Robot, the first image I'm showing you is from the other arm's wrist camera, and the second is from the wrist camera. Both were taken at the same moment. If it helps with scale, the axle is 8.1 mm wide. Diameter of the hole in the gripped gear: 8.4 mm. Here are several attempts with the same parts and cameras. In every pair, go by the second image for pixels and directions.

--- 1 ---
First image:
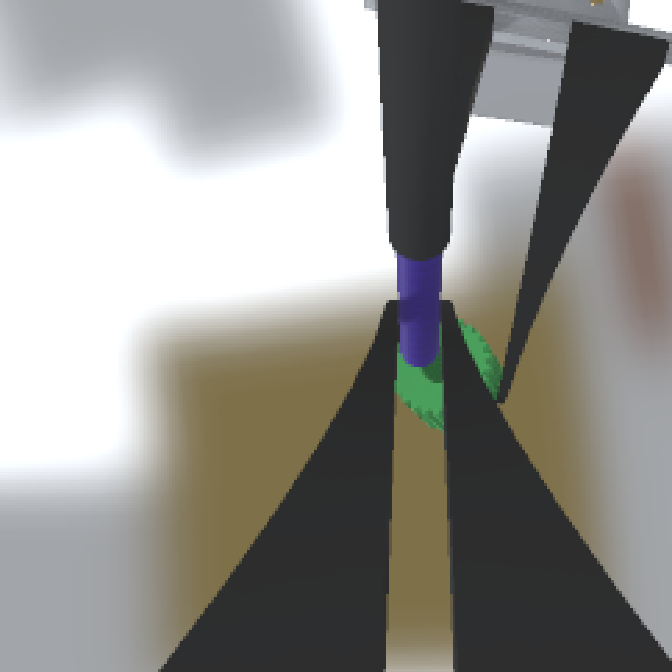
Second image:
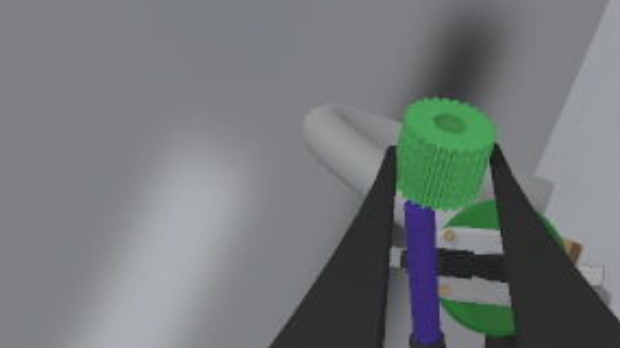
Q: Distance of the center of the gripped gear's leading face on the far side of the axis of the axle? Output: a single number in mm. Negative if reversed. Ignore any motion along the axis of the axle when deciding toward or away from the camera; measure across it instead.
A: -0.8
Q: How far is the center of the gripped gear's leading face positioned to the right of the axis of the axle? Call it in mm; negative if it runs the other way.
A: 4.3
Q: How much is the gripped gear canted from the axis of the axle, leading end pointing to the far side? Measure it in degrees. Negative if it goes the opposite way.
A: 10

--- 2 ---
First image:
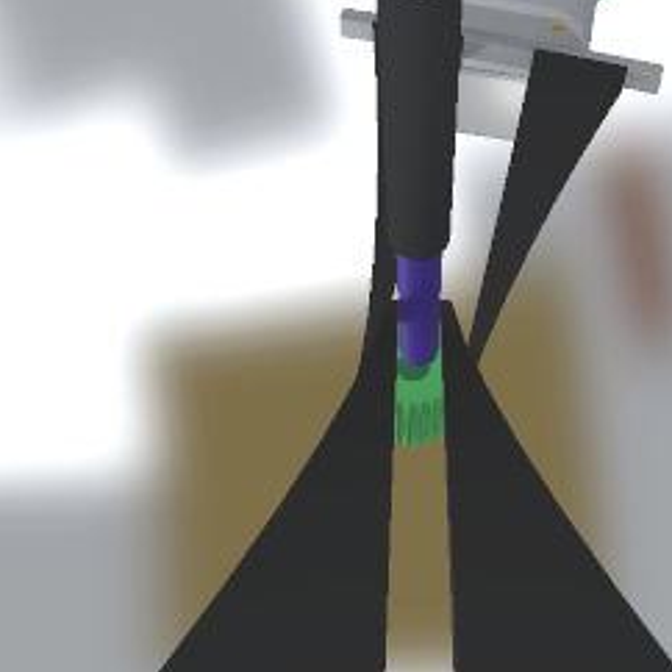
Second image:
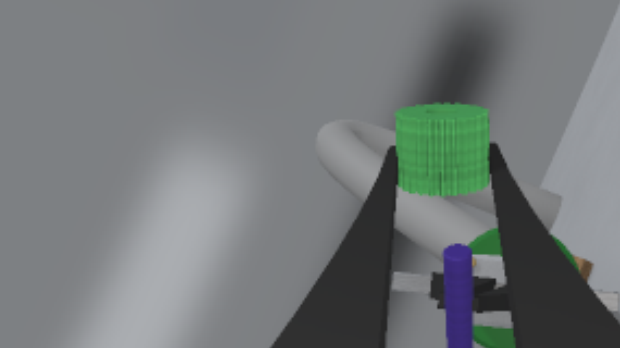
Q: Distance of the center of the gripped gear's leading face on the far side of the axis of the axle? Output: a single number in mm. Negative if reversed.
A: -7.1
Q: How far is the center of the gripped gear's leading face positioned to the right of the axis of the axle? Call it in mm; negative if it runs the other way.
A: -3.2
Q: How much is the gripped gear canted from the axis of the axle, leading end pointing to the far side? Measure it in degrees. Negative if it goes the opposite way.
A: -13

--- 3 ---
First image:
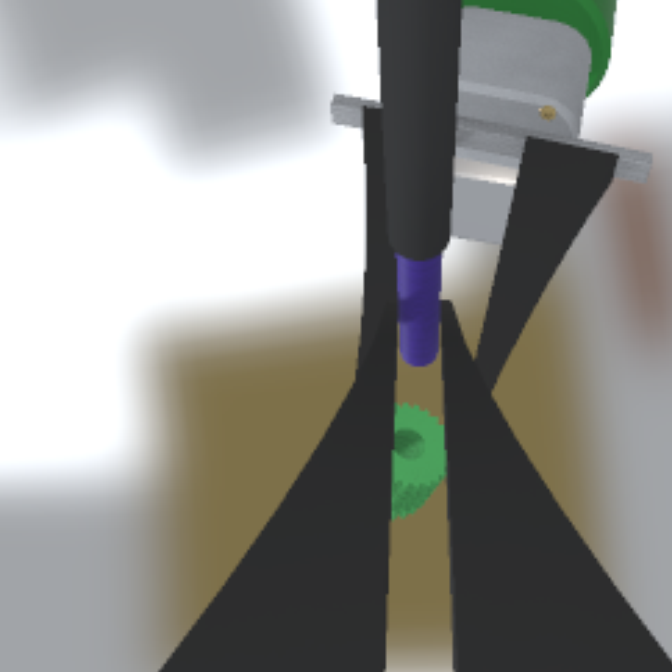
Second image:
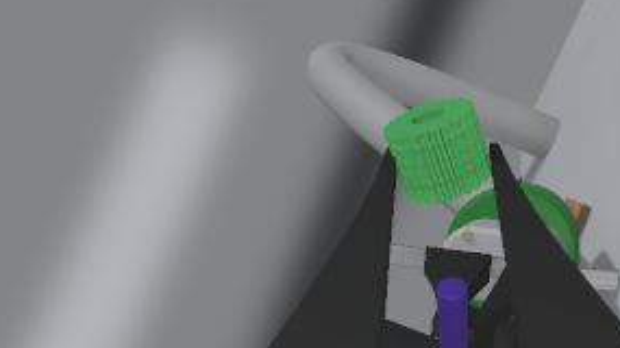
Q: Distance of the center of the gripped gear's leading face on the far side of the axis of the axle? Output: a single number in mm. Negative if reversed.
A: 12.6
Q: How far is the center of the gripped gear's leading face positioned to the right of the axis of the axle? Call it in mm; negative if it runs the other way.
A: 0.3
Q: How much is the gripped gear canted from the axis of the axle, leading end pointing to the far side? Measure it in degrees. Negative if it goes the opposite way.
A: -15

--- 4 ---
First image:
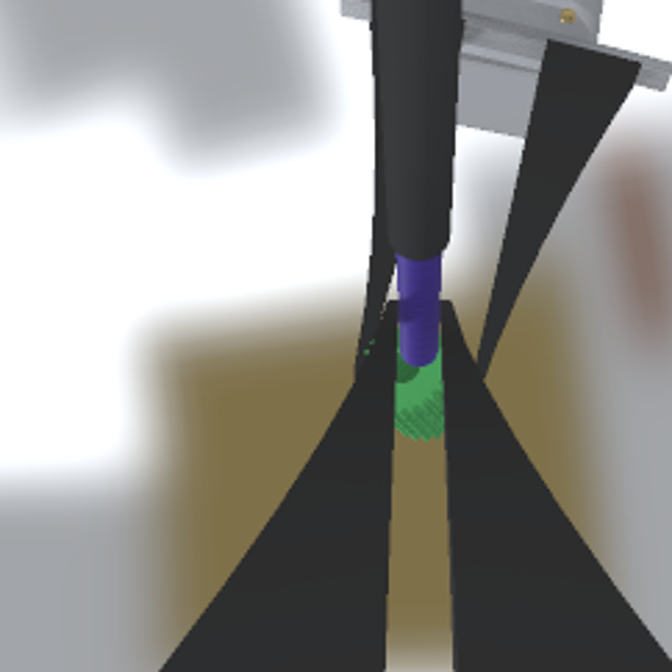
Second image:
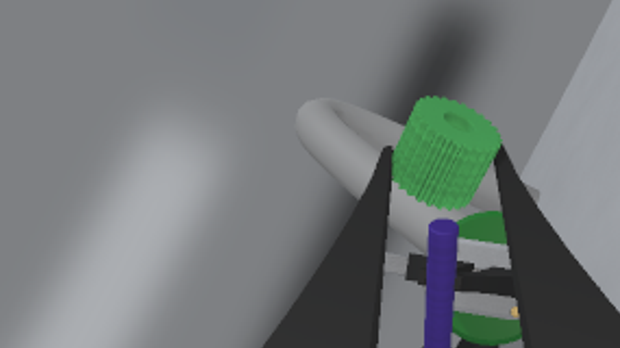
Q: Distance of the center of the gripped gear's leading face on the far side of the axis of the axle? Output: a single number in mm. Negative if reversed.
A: -1.8
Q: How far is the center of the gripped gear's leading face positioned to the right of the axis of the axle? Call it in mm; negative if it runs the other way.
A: -4.1
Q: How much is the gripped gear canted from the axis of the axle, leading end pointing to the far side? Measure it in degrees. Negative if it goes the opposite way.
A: 2

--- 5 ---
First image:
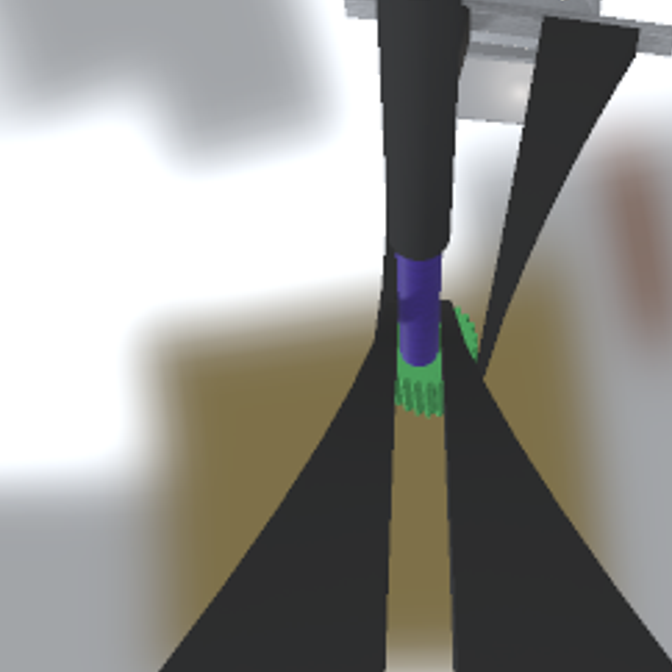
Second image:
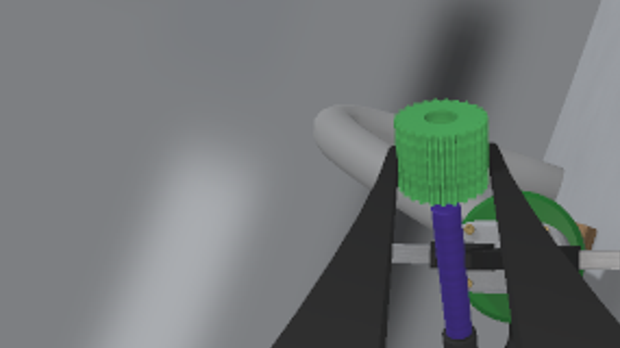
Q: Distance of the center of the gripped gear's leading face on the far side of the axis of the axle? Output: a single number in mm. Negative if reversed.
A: -8.3
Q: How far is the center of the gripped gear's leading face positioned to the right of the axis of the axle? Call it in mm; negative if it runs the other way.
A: 0.0
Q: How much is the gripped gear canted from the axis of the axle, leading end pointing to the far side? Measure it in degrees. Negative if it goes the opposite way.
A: -1
